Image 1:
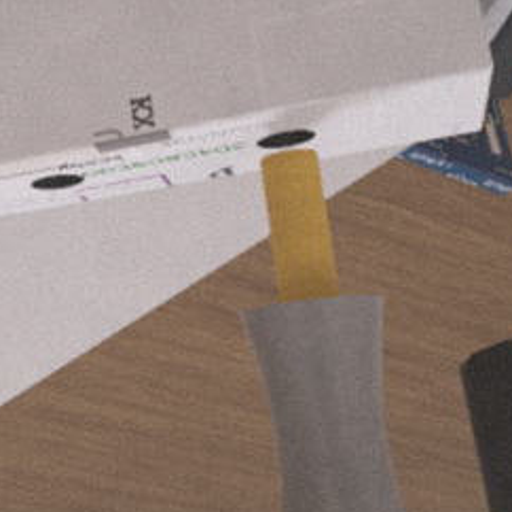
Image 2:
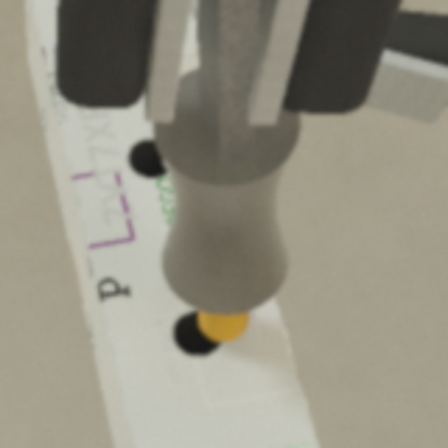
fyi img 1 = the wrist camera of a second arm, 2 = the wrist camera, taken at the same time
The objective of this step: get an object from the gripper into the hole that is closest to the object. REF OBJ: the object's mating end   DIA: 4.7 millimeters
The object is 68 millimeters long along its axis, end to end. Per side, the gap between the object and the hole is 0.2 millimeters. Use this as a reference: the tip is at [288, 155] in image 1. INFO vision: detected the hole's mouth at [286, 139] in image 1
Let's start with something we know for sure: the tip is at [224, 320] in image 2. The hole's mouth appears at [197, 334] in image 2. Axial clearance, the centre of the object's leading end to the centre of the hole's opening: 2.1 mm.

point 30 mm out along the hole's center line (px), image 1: [345, 495]
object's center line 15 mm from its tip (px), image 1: [314, 333]
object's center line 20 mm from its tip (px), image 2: [225, 218]
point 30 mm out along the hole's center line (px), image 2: [220, 175]
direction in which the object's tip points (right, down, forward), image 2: [0.12, 0.48, 0.87]
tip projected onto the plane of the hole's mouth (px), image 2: [222, 330]
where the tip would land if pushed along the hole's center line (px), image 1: [284, 131]
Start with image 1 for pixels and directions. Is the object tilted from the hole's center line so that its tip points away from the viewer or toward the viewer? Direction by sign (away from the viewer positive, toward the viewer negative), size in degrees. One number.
-4
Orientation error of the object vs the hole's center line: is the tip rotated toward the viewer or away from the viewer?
toward
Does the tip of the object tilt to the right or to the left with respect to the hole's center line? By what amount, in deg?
1° right
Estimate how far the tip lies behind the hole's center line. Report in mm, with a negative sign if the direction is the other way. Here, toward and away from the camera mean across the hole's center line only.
-2.5
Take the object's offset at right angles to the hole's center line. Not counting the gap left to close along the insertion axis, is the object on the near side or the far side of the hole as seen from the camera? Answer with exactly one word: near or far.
near
